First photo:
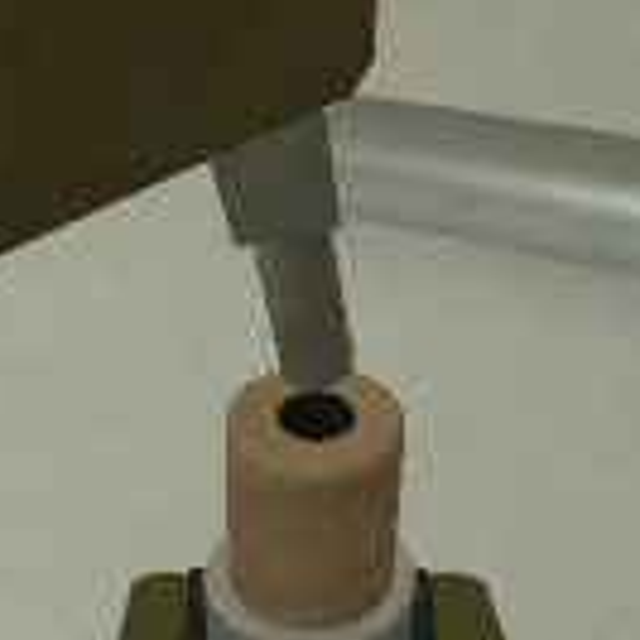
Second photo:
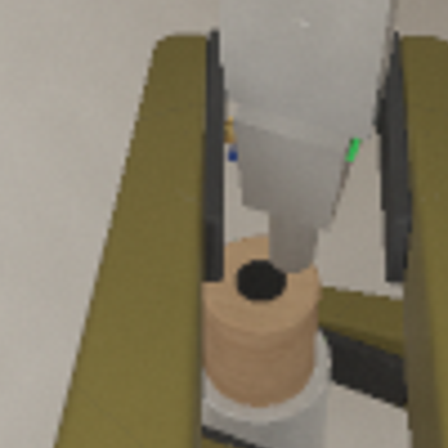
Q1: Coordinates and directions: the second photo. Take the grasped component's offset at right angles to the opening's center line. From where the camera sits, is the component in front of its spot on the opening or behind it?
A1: in front
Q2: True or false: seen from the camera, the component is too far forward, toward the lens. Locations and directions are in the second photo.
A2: True
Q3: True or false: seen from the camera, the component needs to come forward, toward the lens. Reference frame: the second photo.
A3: False
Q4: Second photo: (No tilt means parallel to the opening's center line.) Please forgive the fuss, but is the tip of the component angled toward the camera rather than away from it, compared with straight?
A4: No
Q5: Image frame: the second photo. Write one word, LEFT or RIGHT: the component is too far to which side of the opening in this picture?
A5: RIGHT
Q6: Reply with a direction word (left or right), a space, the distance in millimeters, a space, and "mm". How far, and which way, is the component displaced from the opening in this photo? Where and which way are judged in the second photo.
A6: right 2.7 mm
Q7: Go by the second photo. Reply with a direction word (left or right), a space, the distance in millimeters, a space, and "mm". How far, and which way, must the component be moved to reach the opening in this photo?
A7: left 2.7 mm
